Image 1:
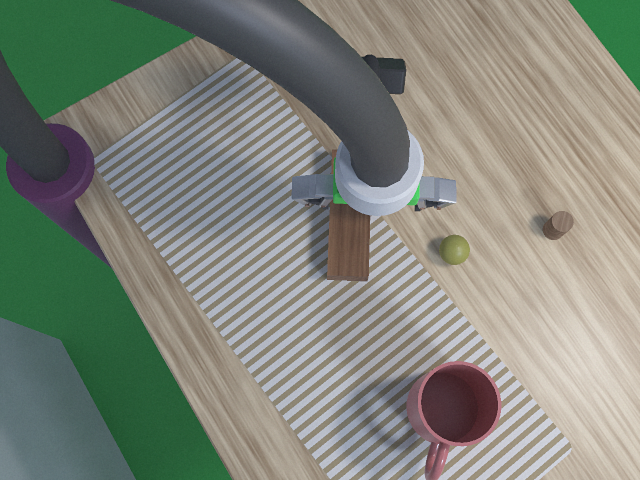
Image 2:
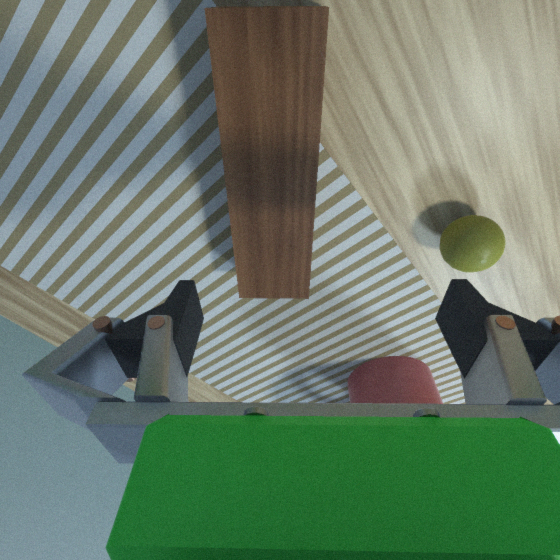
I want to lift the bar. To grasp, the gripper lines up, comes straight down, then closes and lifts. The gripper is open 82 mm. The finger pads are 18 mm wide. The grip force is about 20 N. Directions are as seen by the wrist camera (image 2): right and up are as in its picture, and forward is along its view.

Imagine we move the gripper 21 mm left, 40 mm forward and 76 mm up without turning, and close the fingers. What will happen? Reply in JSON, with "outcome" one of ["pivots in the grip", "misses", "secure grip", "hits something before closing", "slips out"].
{"outcome": "secure grip"}
